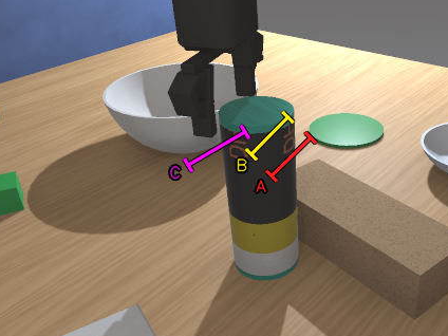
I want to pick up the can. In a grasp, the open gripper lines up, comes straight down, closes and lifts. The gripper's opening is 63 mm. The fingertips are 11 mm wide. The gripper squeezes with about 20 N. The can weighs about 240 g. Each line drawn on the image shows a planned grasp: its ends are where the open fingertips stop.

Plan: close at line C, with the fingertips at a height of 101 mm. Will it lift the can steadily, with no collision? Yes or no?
No
